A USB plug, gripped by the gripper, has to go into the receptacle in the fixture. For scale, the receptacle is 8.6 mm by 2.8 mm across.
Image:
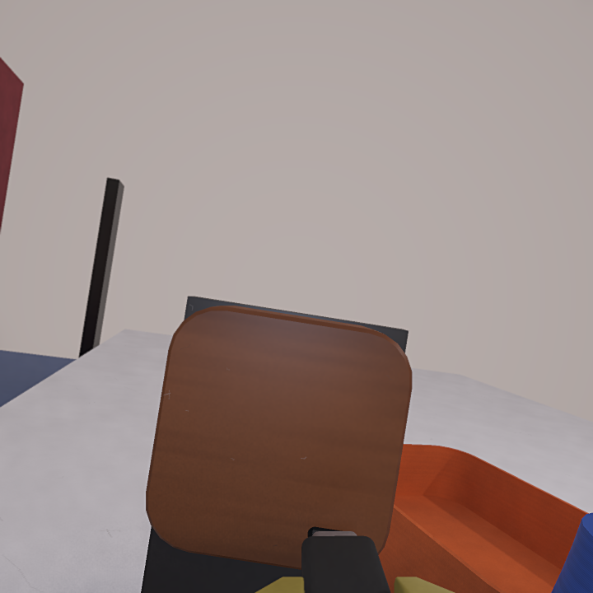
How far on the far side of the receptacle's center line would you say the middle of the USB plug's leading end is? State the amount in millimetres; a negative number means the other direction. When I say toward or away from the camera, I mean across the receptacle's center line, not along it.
-0.6
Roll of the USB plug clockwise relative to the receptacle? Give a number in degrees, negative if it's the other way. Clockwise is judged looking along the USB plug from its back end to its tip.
-9
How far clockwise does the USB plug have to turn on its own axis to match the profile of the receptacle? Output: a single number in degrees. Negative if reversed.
9
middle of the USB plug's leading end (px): (334, 537)
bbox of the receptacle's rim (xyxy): [307, 526, 353, 546]
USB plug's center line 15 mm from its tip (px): (342, 585)
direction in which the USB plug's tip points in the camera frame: [-0.01, 0.00, 1.00]
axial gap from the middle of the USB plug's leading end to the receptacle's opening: 1.7 mm
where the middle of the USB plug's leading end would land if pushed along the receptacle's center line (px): (333, 533)
